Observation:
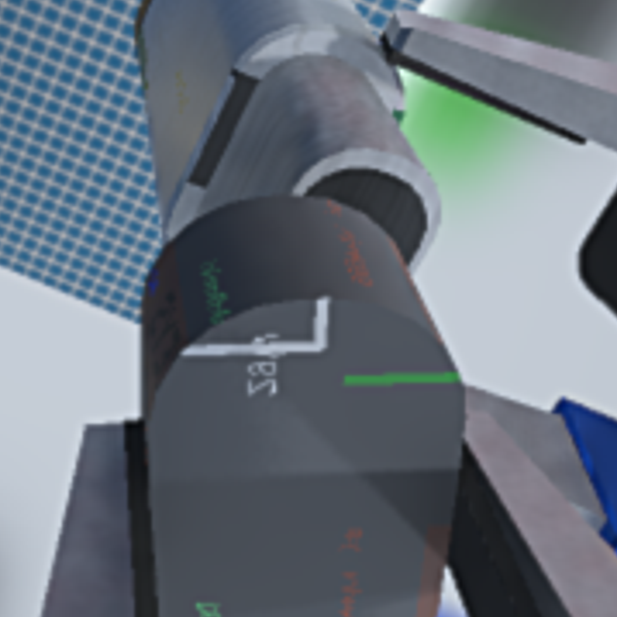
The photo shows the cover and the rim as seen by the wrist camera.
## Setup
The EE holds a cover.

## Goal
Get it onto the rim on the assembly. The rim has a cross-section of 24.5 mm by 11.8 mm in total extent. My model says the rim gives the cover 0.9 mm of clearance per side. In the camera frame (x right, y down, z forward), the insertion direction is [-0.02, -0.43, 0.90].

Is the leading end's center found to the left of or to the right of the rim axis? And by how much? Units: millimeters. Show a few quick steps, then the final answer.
Leading end at (270, 392), rim at (323, 290)
Gap along the axis ≈ 11.4 mm
Pushed straight on, it lands at (248, 304)
Its miss has a component of 75.4 px left
Scale that way ≈ 13.03 px/mm
Offset = 75.4 / 13.03 = 5.8 mm
Answer: 5.8 mm left
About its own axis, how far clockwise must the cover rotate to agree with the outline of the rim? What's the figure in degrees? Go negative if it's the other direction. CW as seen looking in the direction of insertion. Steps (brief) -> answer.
Across its leading end, its midline runs from (140, 396) to (399, 388)
Matched to the rim, that would run from (150, 353) to (385, 430)
So it's rolled about 23° counterclockwise
Answer: 23
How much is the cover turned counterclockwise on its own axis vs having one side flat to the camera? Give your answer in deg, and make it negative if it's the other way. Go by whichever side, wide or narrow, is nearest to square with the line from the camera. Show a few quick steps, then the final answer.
Across its leading end, its midline runs from (140, 396) to (399, 388)
Square to the camera, that would run from (143, 421) to (398, 363)
So it's rolled about 14° clockwise
Answer: -14
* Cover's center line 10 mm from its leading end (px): (293, 491)
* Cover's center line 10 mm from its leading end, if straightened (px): (293, 491)
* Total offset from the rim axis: 5.8 mm
